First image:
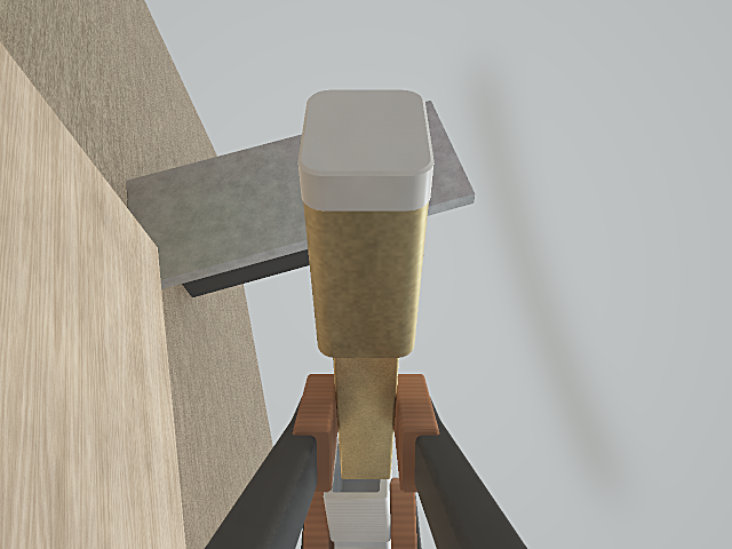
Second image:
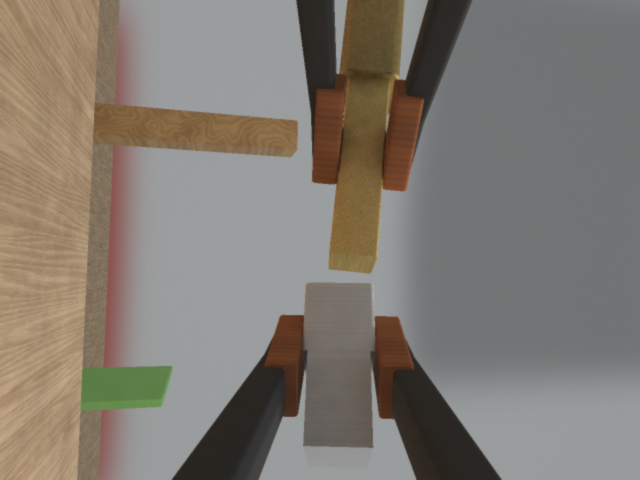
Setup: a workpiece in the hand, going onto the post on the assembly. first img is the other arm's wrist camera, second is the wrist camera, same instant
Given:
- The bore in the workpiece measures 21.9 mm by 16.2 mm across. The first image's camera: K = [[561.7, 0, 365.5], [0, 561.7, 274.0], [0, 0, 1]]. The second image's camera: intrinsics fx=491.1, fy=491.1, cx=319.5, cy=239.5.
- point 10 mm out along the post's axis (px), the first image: [365, 462]

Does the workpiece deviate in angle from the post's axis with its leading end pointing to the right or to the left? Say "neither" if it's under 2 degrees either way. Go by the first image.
left

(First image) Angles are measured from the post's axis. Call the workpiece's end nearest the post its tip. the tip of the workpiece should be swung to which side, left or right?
right
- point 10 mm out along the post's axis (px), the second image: [348, 291]
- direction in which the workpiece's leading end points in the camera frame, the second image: [0.03, -0.83, 0.55]
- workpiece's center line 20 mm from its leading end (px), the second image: [338, 358]

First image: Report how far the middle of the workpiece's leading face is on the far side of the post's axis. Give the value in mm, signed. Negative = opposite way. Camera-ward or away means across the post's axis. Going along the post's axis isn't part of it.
0.3
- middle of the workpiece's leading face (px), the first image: [357, 466]
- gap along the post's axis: 13.9 mm
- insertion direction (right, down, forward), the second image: [0.11, -0.94, 0.32]
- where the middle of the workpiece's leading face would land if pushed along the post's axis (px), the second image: [343, 262]

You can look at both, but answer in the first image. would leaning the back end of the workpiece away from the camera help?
yes

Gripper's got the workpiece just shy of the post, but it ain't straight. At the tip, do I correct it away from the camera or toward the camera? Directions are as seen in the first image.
Toward
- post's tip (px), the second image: [351, 263]
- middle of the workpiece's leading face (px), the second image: [339, 301]
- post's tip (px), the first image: [365, 448]
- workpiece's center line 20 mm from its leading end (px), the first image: [362, 503]
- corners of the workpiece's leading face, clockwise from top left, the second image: [305, 281], [373, 282], [369, 319], [309, 318]

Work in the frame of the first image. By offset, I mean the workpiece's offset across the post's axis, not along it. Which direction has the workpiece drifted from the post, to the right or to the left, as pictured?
It has drifted to the left.
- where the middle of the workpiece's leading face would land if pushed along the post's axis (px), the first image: [357, 447]
